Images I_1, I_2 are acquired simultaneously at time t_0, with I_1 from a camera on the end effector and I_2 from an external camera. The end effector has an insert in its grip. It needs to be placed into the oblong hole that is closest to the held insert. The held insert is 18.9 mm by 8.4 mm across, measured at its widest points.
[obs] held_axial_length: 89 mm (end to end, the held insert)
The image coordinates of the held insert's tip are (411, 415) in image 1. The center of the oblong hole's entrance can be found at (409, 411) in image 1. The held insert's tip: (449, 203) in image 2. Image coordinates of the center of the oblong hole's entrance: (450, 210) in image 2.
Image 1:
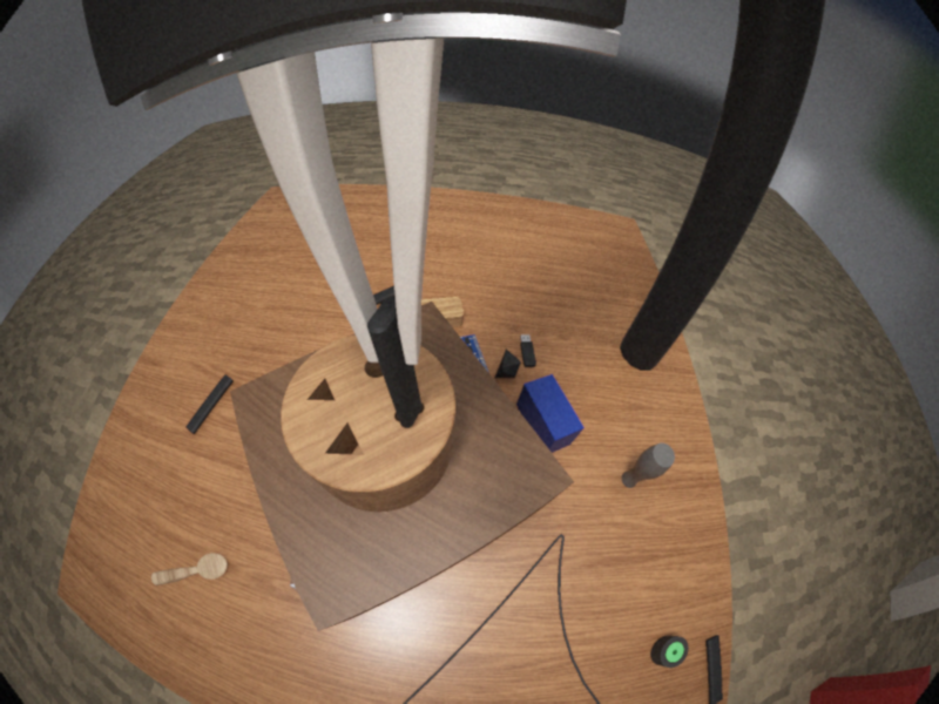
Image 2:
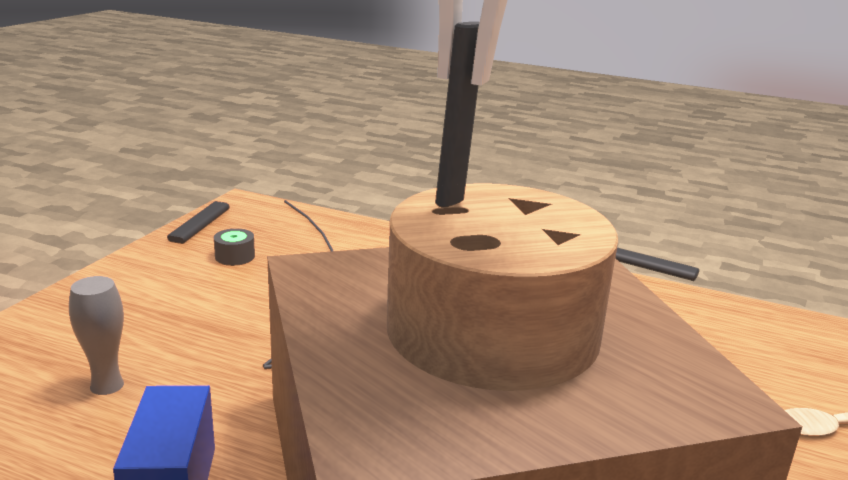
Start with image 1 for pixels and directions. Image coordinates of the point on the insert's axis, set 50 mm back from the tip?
(398, 369)

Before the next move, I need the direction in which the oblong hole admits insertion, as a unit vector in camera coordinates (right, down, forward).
[-0.07, 0.60, 0.80]

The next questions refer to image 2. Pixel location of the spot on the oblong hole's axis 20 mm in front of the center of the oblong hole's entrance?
(452, 173)

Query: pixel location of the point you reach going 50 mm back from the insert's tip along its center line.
(460, 106)

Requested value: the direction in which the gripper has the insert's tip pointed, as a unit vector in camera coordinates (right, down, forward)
[-0.10, 0.91, 0.40]

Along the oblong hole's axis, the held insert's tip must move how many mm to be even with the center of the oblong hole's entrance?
2 mm

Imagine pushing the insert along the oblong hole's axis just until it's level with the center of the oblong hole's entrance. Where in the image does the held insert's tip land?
(449, 207)

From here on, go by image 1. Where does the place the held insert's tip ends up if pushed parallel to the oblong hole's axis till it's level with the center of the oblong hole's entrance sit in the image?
(411, 416)

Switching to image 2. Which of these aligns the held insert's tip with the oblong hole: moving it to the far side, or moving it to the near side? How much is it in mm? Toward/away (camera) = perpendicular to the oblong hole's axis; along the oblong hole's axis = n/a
near side, 4 mm

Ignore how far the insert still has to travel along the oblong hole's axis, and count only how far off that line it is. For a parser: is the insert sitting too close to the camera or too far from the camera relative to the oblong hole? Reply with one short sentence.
It is too far from the camera.

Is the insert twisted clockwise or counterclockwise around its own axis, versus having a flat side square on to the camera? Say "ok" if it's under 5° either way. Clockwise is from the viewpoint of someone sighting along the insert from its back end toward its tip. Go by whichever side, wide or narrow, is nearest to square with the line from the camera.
clockwise

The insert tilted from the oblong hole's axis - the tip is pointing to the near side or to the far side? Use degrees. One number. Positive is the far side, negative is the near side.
-1

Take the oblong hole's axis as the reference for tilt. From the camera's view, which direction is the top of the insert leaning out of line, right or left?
Right

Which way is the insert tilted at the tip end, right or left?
Left

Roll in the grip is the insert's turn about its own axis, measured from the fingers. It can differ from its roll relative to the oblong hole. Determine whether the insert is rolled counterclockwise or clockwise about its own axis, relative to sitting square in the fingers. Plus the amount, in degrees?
clockwise, 19°

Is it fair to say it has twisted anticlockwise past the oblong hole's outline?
Yes

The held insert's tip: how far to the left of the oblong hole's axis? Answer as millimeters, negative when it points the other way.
1
